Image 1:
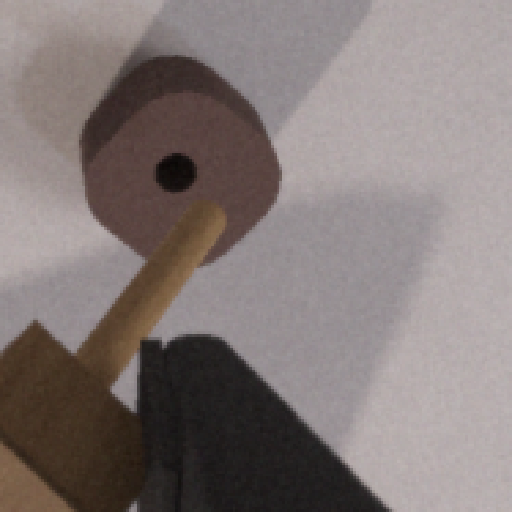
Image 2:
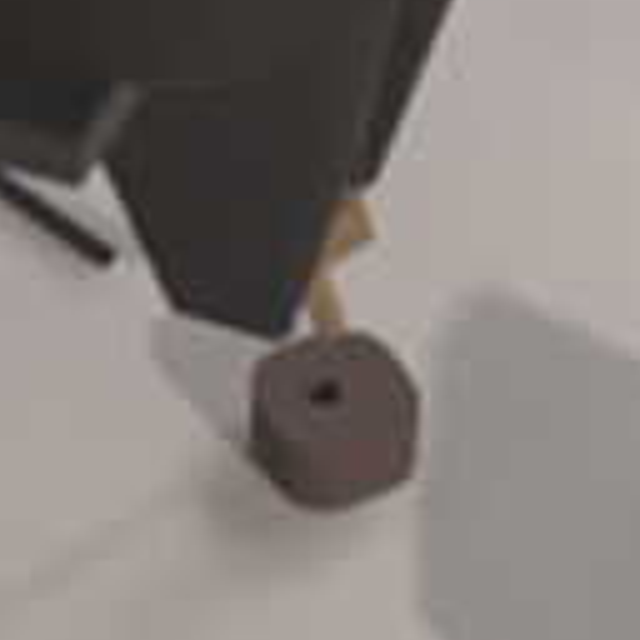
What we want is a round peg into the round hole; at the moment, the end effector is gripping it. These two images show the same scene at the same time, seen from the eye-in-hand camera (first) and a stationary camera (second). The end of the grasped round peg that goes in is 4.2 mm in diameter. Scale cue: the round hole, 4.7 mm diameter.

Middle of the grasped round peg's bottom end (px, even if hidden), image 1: x=207, y=215
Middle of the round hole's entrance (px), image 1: x=175, y=173
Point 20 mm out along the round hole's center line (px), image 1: x=199, y=265
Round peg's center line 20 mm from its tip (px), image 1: x=133, y=316
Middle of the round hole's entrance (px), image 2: x=322, y=391
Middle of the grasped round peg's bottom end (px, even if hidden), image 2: x=329, y=324
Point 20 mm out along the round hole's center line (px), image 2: x=325, y=280
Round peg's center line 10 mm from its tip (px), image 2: x=319, y=298
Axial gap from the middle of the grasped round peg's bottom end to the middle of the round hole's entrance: 10.1 mm
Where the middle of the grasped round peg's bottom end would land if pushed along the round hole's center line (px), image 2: x=327, y=380
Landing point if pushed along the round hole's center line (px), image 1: x=195, y=172
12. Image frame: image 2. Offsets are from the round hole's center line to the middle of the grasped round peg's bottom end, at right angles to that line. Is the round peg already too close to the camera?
No
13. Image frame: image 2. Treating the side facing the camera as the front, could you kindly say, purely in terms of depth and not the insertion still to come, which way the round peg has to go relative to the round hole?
Toward the front
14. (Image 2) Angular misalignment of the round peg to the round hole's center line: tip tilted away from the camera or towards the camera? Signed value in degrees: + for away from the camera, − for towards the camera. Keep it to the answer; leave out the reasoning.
26
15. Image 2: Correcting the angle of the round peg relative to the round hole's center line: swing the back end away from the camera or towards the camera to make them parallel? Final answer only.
Away
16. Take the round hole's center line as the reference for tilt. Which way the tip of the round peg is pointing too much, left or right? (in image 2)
It points too much to the right.
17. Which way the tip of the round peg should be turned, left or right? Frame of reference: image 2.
It should be turned to the left.
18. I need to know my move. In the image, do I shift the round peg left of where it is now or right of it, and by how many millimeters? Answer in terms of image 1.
Left of it, 2.0 mm
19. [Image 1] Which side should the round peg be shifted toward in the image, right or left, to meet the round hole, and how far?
Left, 2.0 mm
